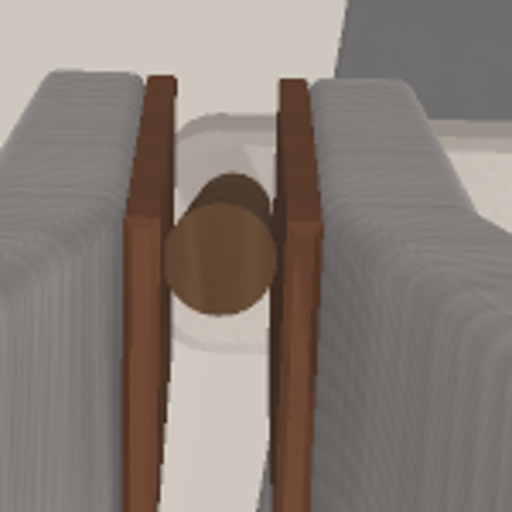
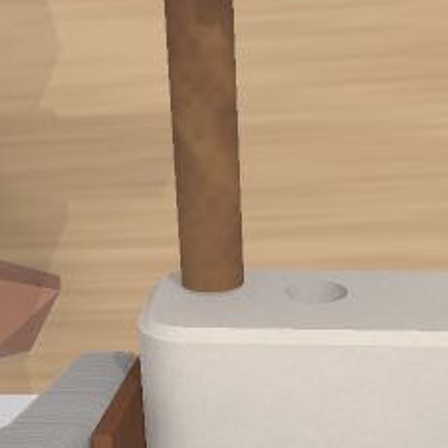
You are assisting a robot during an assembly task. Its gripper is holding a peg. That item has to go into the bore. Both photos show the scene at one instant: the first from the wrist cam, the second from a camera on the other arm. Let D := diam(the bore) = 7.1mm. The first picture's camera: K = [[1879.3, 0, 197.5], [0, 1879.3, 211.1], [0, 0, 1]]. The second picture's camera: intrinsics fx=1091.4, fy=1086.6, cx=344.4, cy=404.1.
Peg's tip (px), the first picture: (233, 211)
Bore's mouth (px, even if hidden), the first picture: (361, 227)
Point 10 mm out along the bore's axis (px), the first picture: (369, 242)
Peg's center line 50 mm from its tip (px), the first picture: (220, 256)
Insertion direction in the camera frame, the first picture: [0.02, -0.11, 0.99]
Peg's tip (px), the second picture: (213, 283)
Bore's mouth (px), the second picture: (316, 291)
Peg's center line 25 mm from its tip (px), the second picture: (201, 47)
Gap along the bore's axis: 0 mm
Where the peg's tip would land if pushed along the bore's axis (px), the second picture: (213, 286)
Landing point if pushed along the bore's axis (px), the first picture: (233, 211)
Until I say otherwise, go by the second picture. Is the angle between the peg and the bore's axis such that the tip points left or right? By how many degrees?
Right, 1°
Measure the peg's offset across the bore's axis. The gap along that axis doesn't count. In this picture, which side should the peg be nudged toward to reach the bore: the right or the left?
It should be nudged toward the right.
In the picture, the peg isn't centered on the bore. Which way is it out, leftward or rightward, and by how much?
Leftward, 11 mm
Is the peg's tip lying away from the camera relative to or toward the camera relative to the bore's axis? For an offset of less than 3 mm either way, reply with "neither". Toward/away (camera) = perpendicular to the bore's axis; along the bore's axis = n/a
neither
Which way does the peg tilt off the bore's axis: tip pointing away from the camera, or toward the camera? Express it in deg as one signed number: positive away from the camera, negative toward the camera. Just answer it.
-3
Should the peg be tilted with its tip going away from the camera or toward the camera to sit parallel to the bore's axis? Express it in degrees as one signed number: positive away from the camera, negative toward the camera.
3
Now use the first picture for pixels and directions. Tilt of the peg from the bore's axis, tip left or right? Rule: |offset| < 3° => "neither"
neither
